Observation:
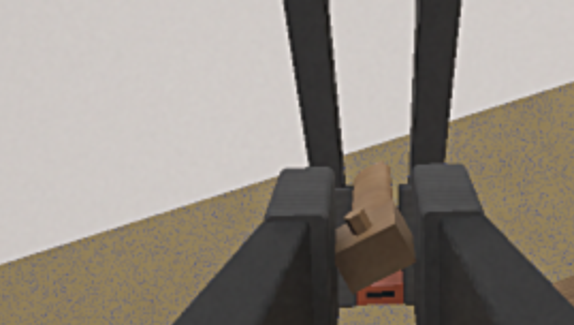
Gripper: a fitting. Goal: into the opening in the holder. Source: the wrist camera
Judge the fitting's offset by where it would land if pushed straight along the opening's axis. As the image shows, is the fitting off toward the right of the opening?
No
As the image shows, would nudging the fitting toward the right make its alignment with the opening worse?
No
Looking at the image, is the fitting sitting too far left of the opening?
Yes
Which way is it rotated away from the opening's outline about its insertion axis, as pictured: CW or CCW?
CCW
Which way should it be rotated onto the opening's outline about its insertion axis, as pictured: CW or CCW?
CW
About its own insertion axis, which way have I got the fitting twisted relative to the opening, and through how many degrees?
Counterclockwise, through 27 degrees.
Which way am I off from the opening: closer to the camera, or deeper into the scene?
Closer to the camera.
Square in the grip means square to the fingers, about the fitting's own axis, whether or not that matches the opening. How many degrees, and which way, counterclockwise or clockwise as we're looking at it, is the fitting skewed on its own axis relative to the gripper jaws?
27 degrees counterclockwise
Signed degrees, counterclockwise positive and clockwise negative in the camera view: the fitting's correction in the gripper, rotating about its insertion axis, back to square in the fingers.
-27°
